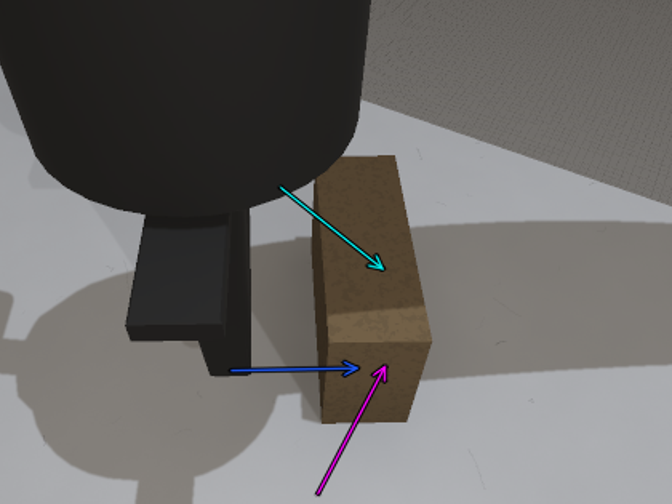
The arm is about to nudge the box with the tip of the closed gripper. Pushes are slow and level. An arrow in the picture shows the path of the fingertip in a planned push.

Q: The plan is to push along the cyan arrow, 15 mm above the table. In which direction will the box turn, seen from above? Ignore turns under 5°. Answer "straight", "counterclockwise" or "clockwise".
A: clockwise
